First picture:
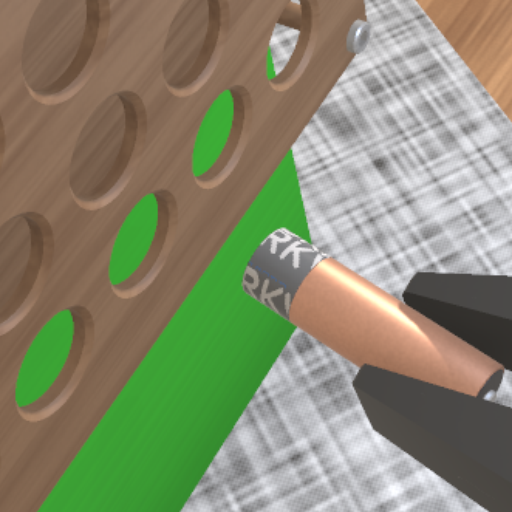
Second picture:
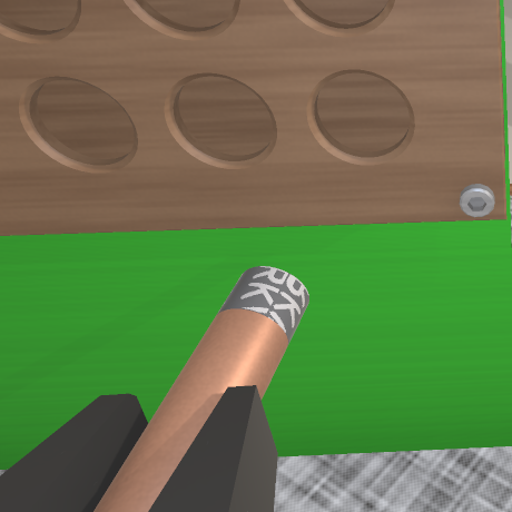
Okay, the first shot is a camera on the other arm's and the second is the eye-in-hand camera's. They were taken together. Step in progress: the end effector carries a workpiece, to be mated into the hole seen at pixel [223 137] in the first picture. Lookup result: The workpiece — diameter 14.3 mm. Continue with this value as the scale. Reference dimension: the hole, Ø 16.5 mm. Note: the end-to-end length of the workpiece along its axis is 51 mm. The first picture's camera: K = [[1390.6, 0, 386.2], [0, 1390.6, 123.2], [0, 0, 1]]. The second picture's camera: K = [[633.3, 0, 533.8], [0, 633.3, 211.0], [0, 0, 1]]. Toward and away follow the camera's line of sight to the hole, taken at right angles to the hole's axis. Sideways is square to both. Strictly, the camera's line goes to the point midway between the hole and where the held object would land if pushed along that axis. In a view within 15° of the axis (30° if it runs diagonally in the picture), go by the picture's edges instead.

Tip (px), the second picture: (275, 289)

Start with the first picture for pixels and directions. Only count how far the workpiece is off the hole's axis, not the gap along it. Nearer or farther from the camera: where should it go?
nearer

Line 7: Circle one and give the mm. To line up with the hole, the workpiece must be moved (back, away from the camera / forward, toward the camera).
Forward, toward the camera, 32.9 mm
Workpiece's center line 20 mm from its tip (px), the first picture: (348, 313)
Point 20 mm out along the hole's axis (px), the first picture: (325, 175)
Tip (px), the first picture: (264, 259)
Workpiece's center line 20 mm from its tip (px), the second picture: (230, 370)
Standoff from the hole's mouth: 0.0013 m
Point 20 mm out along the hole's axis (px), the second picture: (173, 185)
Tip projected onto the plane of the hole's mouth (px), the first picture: (259, 257)
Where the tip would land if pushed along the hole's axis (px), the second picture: (277, 285)
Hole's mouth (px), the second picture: (221, 123)

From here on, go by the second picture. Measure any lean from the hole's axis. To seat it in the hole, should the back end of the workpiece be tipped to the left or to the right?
right

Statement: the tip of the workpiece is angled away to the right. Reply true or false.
true

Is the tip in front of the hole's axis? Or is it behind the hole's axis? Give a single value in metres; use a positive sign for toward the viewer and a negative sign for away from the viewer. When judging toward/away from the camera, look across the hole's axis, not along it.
-0.0299

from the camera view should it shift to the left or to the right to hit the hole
to the left
